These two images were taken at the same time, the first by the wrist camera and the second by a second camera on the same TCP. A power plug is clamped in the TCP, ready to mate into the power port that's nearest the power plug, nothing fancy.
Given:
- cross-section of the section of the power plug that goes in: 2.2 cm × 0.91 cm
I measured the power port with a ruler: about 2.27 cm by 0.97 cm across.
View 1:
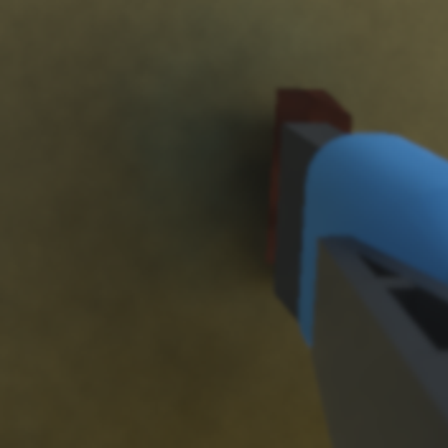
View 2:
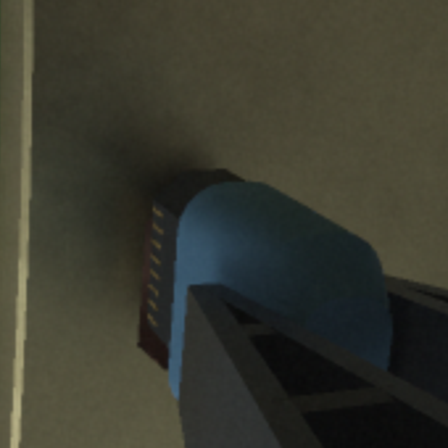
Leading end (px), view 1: (313, 208)
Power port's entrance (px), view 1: (309, 177)
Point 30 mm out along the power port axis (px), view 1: (418, 257)
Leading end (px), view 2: (185, 259)
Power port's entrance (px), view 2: (179, 283)
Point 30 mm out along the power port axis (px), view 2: (273, 374)
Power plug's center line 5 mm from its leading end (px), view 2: (199, 271)
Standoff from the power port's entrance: 2 mm
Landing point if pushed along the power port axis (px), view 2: (180, 255)
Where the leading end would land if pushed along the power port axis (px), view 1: (308, 204)
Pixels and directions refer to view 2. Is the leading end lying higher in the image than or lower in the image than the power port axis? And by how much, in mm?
Higher, 4 mm
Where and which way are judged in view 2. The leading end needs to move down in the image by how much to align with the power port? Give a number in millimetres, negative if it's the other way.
4
